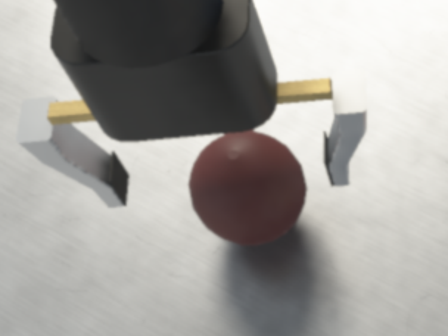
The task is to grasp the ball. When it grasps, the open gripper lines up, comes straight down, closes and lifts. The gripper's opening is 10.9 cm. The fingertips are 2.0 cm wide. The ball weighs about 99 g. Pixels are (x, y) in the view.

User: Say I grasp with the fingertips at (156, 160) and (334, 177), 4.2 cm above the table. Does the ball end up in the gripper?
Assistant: Yes
